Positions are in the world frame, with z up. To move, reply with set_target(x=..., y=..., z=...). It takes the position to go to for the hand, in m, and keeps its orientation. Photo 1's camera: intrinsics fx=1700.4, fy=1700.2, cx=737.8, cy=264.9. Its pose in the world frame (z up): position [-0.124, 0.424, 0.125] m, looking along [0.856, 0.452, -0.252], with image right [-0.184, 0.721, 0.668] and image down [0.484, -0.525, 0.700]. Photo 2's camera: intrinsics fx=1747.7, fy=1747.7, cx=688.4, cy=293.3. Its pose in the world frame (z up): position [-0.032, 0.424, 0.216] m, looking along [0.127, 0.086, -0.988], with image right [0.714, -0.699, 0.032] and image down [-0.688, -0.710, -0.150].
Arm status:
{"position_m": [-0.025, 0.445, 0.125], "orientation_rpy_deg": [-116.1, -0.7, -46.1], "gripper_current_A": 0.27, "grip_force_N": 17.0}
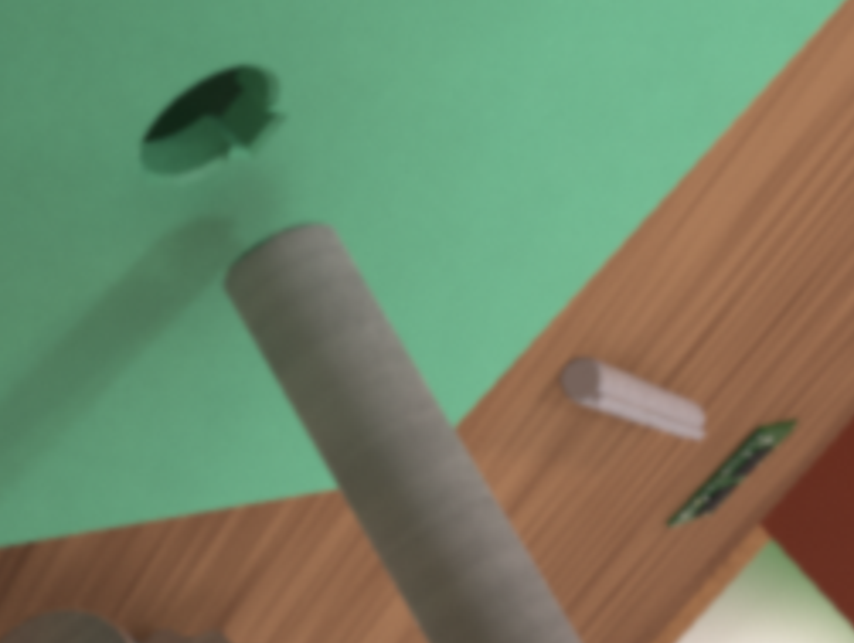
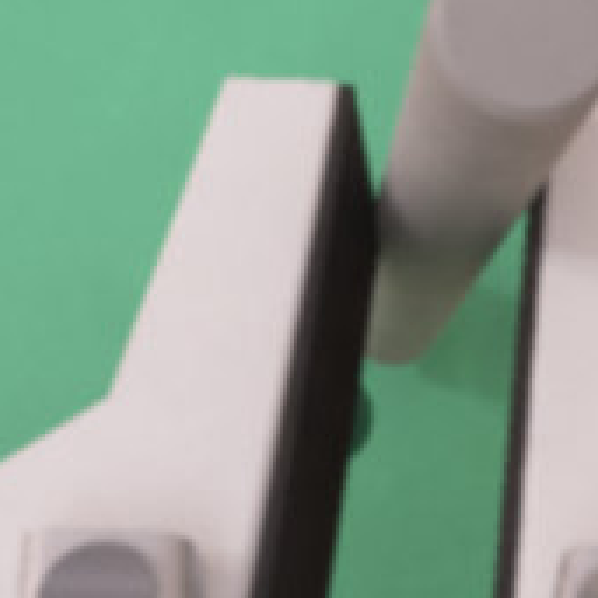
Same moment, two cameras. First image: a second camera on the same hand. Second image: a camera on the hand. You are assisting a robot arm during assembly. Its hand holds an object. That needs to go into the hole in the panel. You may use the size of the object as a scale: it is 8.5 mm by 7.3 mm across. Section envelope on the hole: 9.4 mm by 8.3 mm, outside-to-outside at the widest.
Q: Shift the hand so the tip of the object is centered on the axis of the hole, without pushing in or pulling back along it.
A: set_target(x=-0.034, y=0.444, z=0.125)
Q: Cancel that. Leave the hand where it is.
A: set_target(x=-0.025, y=0.445, z=0.125)
